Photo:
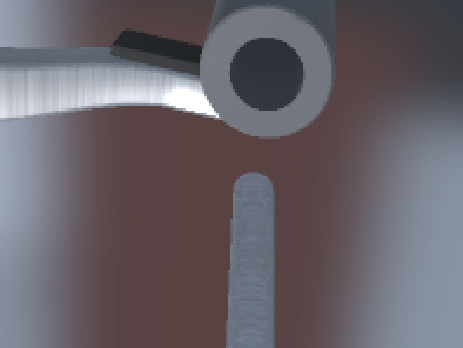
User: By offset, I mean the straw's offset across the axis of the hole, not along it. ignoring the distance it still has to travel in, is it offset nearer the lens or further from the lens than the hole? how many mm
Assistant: further from the lens, 5.8 mm
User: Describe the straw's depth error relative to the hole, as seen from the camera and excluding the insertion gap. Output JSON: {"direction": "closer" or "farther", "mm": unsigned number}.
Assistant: {"direction": "farther", "mm": 5.8}
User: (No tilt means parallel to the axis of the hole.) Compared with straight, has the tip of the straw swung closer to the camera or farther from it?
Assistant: closer
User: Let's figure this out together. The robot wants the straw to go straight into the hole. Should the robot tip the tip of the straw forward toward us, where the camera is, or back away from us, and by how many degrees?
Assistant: Back away from us, 4 degrees.
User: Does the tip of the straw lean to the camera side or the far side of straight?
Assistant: It leans to the camera side, by 4°.
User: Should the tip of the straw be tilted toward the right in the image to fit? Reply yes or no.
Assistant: yes
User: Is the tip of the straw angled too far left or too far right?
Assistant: Too far left
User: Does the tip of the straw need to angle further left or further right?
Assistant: Further right
